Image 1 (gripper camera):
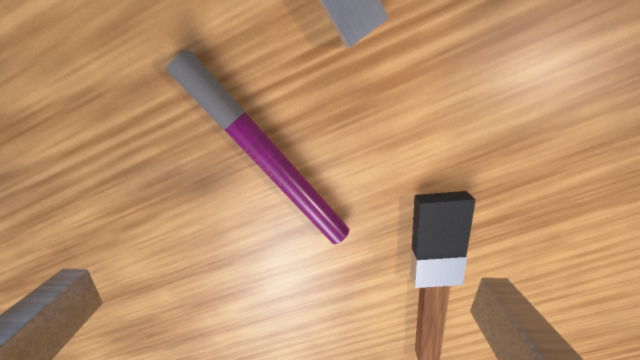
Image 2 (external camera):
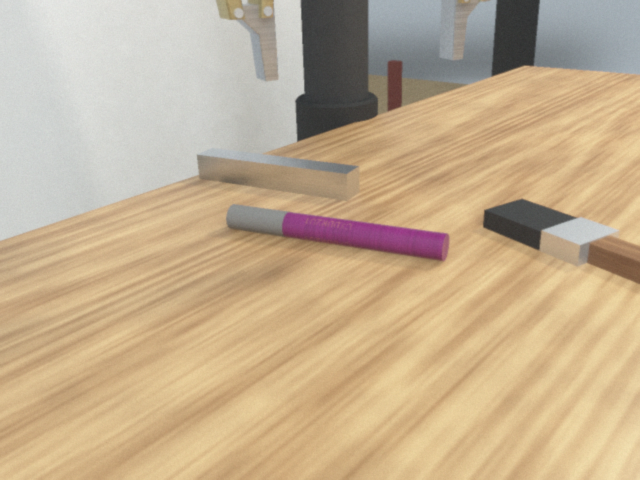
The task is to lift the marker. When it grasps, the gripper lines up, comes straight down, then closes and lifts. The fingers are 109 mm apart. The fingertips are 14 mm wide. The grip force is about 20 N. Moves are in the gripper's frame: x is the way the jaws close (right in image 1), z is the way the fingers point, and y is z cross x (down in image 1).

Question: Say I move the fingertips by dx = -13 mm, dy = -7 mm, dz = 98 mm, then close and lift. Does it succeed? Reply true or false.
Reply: true

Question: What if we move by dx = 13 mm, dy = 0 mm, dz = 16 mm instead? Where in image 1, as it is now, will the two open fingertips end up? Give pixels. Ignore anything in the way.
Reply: (170, 252) and (491, 258)

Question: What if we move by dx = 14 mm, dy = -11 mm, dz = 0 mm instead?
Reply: (134, 257) and (539, 265)

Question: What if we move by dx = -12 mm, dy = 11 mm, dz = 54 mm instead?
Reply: (163, 217) and (387, 221)

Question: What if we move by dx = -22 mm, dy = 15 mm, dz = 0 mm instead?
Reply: (41, 321) and (390, 329)

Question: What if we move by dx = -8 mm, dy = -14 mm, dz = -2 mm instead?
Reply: (41, 253) and (460, 262)

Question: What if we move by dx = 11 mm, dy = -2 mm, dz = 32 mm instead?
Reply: (186, 220) and (463, 226)

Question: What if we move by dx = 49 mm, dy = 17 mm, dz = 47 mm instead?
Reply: (288, 238) and (519, 243)
